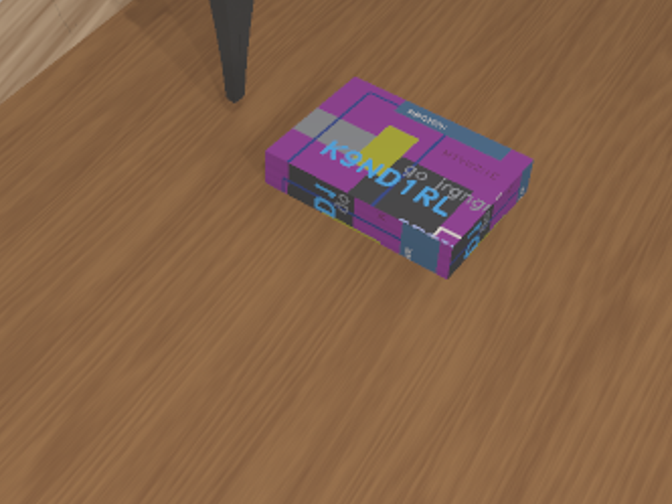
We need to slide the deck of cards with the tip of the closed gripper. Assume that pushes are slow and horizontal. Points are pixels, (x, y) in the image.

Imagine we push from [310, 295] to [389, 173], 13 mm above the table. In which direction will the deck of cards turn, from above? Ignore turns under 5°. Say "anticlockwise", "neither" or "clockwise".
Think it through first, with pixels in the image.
In the image, it goes mostly up.
The center of mass is at [398, 171]. Projected to the push's height, it's at [398, 163].
The push's line passes through the center of mass.
Pushing up, through the center of mass, slides it with almost no turn.
Answer: neither
